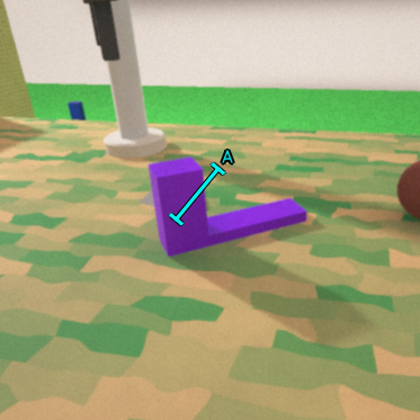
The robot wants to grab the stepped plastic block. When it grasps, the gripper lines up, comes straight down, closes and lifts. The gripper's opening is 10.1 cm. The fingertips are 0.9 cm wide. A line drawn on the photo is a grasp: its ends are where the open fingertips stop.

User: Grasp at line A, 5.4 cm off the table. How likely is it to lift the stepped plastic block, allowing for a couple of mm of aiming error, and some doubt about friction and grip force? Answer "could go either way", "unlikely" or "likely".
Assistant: unlikely
